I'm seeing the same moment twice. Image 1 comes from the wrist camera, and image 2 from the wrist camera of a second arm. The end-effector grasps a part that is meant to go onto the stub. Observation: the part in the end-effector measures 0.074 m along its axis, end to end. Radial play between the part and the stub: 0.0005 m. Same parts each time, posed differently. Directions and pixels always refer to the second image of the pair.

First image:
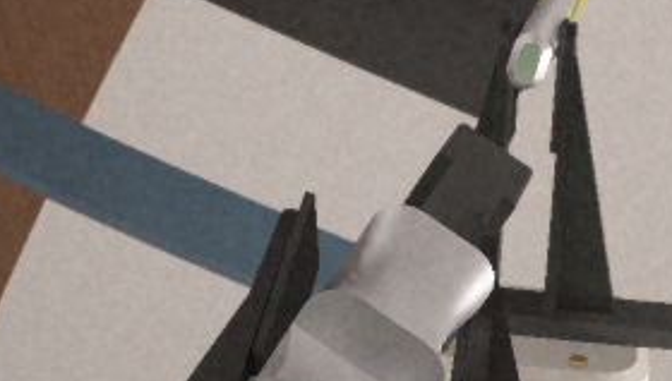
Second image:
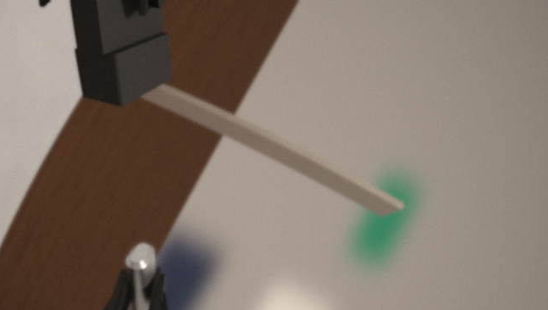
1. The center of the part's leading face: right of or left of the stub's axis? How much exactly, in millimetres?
Left, 1.2 mm
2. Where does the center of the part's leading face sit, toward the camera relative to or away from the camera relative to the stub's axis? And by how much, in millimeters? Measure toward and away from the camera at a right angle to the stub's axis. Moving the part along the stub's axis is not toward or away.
Toward, 2.6 mm
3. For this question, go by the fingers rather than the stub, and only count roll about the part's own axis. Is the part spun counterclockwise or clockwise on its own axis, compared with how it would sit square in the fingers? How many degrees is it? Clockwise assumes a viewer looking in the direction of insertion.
Clockwise, 27°
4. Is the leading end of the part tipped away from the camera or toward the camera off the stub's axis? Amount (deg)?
Away, 2°

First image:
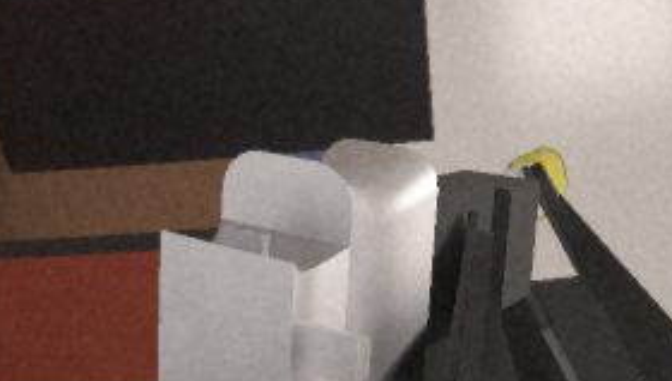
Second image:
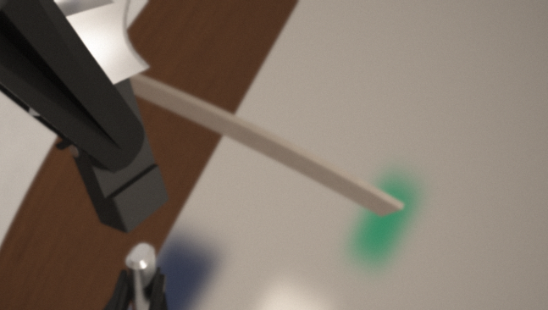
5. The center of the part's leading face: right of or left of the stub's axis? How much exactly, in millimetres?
Left, 0.8 mm
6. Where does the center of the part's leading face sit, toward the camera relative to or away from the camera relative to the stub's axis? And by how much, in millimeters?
Toward, 1.7 mm
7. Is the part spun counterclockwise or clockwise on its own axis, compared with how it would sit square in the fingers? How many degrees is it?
Counterclockwise, 1°
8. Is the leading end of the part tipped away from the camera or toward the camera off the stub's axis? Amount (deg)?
Toward, 9°
